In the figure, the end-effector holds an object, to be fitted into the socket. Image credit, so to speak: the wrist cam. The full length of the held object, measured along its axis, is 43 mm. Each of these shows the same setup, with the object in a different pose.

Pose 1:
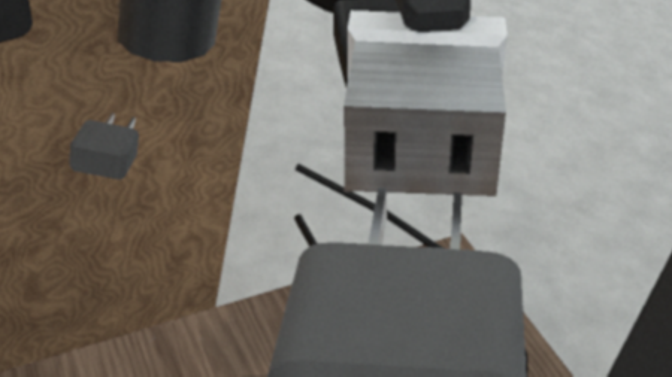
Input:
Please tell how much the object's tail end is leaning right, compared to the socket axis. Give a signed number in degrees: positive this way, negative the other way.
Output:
-3

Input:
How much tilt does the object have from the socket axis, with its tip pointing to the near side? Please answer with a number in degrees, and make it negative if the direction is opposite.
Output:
0

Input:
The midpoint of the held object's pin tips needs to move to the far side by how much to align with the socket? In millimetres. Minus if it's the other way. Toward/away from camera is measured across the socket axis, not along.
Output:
-9.4

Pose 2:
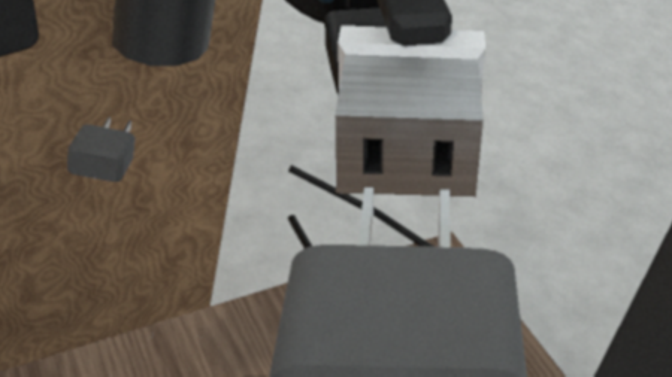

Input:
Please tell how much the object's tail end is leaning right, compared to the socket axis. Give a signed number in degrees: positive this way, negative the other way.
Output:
0

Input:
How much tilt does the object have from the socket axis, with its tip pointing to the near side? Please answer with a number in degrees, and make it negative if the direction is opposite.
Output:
0

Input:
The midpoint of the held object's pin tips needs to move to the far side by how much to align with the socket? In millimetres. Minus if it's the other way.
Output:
-0.2

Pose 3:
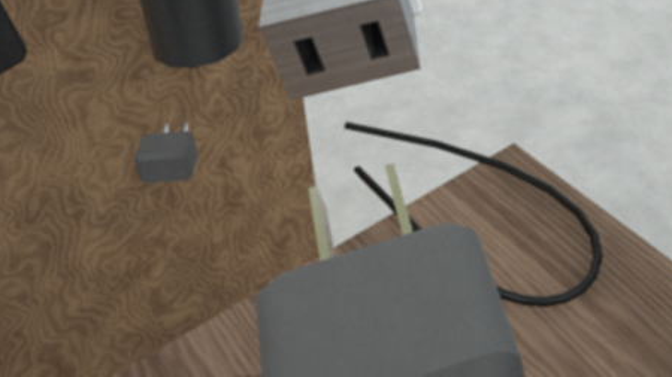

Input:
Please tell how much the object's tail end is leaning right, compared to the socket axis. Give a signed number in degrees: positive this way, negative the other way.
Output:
9

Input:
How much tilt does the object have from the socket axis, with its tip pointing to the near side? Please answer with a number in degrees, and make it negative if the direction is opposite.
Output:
4

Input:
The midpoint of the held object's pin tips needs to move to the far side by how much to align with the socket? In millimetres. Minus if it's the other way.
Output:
-8.0

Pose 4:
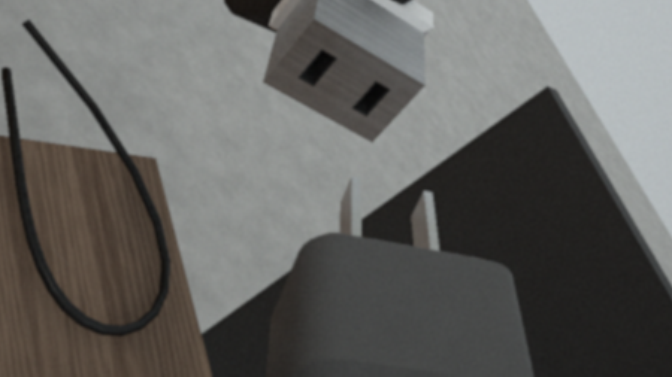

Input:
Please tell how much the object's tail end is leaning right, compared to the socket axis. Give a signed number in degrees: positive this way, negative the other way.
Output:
4

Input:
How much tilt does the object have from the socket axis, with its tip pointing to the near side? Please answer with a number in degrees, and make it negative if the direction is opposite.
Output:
1

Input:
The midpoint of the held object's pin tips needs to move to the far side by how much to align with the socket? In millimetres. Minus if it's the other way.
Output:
-1.7

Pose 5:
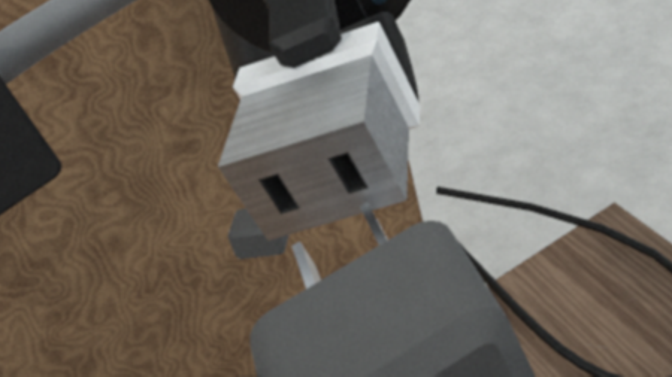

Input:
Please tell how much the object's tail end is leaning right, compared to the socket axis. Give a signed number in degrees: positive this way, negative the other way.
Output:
19

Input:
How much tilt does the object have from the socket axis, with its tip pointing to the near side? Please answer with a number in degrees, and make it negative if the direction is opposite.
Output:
-12

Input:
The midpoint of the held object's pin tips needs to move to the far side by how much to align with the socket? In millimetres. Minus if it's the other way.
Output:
-8.0

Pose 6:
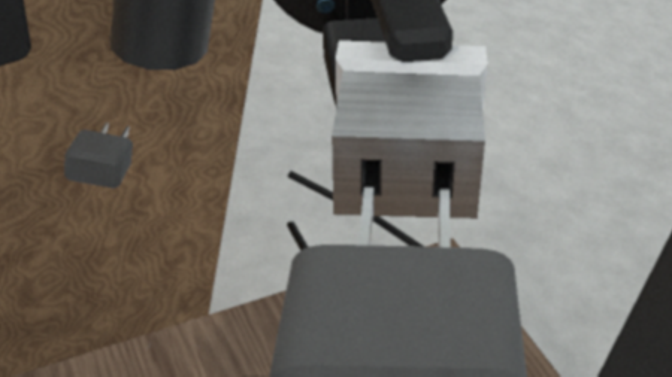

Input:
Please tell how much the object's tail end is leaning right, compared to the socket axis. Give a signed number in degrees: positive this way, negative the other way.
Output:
0

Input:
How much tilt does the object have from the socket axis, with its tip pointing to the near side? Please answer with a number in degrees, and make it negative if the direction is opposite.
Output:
0

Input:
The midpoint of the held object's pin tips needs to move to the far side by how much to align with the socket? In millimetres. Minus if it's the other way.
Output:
0.0

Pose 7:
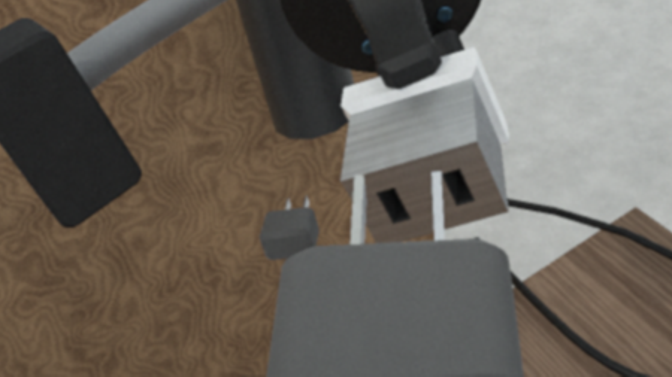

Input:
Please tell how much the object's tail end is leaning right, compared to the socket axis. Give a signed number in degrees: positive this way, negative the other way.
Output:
2

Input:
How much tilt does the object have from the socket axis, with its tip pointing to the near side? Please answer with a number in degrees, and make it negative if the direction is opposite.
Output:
6

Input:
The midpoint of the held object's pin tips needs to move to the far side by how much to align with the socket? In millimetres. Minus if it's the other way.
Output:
11.2

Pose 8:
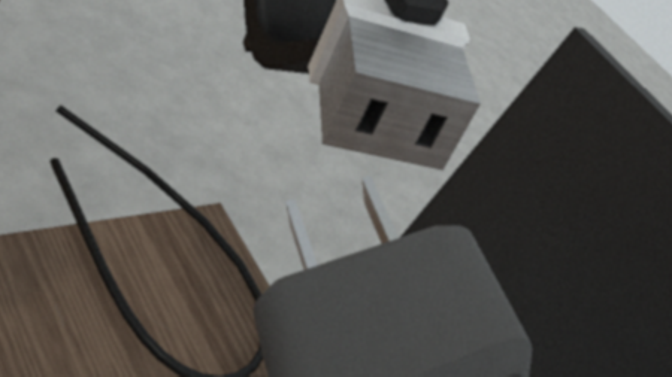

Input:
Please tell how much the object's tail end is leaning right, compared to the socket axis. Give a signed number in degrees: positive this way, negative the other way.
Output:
13

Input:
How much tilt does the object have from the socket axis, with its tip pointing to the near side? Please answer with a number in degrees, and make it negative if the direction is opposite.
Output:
4

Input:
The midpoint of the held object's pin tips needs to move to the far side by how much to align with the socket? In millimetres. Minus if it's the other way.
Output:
6.4
